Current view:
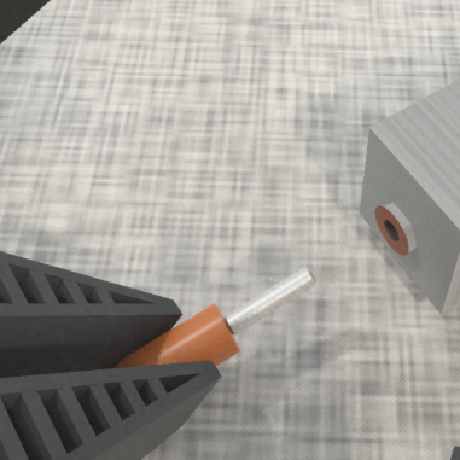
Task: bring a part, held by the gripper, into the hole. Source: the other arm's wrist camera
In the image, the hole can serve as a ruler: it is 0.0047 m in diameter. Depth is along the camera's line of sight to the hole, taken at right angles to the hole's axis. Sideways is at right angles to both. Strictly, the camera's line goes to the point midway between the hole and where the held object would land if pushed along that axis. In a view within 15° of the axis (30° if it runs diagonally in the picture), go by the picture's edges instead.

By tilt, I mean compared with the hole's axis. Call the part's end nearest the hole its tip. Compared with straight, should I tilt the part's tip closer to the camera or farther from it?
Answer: Farther from the camera.
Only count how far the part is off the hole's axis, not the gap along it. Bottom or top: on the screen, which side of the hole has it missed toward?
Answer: top
